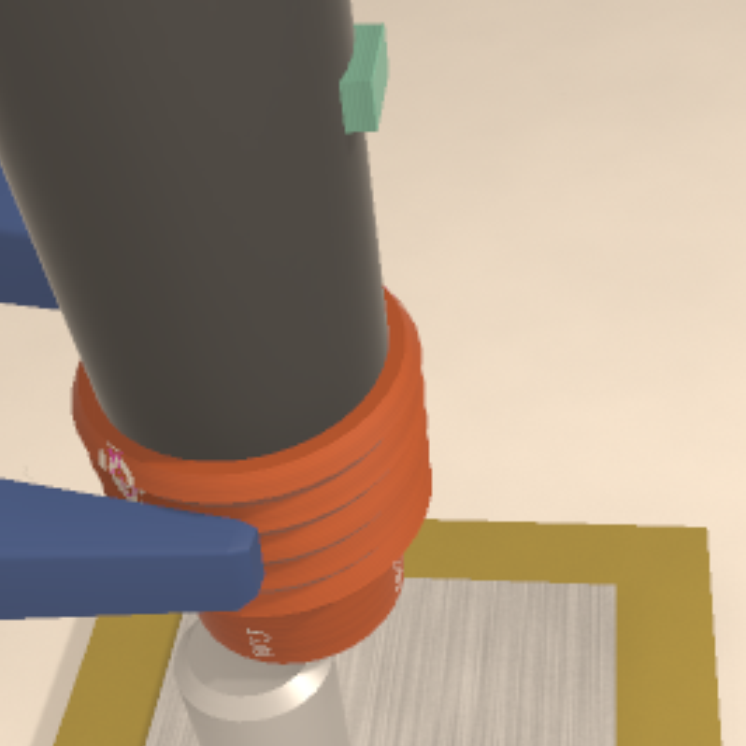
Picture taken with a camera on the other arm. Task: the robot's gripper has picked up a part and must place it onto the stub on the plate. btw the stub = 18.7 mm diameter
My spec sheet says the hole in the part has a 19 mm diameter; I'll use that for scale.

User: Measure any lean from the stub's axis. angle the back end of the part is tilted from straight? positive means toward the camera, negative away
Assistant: +3.7°

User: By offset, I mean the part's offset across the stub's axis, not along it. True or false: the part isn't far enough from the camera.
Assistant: False

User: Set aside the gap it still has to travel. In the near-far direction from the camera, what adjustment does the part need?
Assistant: Move it nearer the camera.

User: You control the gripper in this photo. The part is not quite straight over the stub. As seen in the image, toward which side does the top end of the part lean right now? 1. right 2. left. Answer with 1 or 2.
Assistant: 2

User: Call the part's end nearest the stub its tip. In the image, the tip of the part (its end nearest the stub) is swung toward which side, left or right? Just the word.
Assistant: right

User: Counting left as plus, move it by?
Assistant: 7.1 mm
